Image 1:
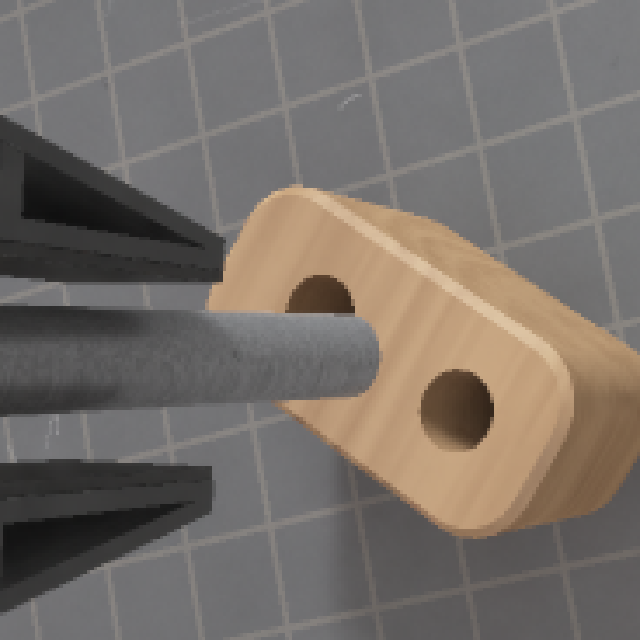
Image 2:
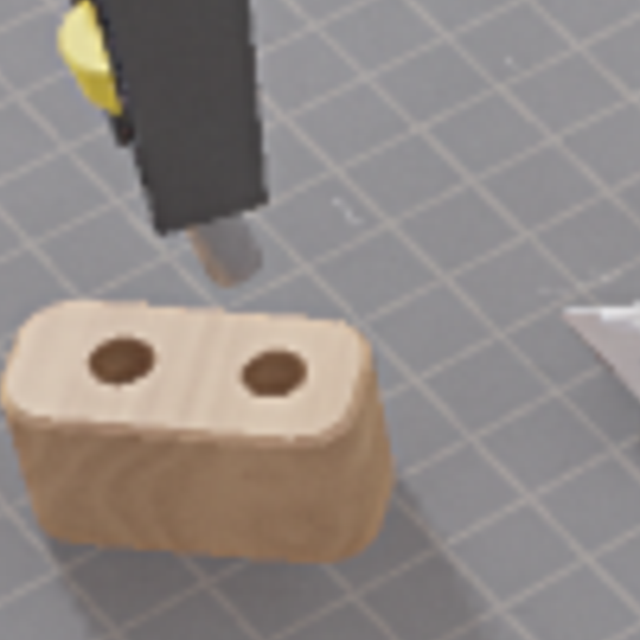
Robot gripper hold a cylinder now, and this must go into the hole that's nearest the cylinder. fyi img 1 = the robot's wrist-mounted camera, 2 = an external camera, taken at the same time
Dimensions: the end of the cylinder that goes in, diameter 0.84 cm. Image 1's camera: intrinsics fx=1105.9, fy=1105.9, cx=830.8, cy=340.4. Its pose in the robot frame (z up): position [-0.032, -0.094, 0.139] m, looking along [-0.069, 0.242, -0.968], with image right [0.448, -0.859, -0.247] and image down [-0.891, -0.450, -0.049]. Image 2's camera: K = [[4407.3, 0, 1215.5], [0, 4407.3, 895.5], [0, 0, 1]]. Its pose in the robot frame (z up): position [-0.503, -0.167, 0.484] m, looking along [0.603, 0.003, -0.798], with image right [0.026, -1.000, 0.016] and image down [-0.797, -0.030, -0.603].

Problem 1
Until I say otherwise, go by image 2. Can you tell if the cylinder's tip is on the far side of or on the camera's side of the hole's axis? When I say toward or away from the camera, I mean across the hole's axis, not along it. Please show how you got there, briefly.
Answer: Image 2: tip at (235, 266), hole at (274, 373)
Image 1: tip at (355, 355), hole at (456, 410)
Let g be the gap along the axis, d the offset away from image 2's camera, and s the offset to the right in image 2
s ≈ -2.0 mm
In image 2 it looks 15.6 mm out along the axis: 0.71 g + 0.71 d = 15.6
In image 1 it looks -5.8 mm across the axis (down is positive): -0.98 d + 0.19 s = -5.8
Solving: g = 16.4 mm, d = 5.5 mm
So: Far side
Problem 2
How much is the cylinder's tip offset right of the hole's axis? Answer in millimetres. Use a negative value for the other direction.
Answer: -2.0
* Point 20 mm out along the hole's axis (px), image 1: (339, 413)
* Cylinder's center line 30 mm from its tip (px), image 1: (42, 360)
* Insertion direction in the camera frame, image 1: [0.25, 0.05, 0.97]
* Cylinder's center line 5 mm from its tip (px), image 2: (224, 243)
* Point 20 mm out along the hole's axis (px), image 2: (252, 273)
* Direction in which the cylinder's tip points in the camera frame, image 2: [0.12, 0.50, 0.86]
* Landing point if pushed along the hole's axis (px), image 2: (254, 349)
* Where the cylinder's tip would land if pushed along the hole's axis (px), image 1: (449, 360)
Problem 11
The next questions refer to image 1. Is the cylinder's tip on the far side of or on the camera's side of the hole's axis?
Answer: Far side
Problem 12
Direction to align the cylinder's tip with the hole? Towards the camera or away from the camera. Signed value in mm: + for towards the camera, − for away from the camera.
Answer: 1.1
